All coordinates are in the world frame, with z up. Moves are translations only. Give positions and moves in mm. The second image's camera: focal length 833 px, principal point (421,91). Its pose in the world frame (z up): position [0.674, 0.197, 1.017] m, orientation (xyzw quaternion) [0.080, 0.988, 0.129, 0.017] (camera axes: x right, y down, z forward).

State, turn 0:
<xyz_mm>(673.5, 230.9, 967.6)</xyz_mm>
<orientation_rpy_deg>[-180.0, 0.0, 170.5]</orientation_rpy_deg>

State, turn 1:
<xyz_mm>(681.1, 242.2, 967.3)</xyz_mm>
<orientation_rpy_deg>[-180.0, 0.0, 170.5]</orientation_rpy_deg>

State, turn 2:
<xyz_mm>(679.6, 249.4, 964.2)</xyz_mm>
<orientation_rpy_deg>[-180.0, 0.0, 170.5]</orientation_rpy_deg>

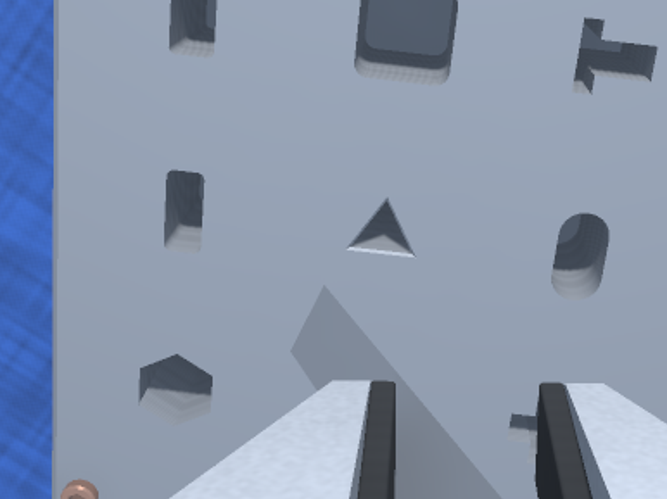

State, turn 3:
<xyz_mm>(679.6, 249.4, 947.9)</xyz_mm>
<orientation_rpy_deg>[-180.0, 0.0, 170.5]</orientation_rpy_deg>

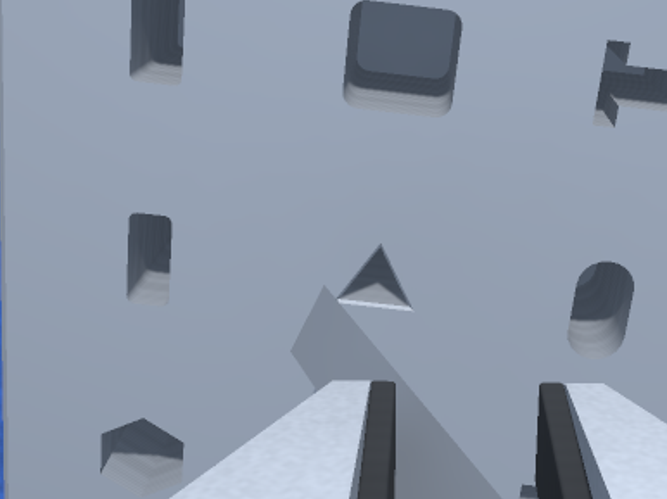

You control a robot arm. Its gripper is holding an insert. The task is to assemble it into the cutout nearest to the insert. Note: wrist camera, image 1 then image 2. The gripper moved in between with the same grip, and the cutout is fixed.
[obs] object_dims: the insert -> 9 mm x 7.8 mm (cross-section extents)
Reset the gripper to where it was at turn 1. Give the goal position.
(681.1, 242.2, 967.3)
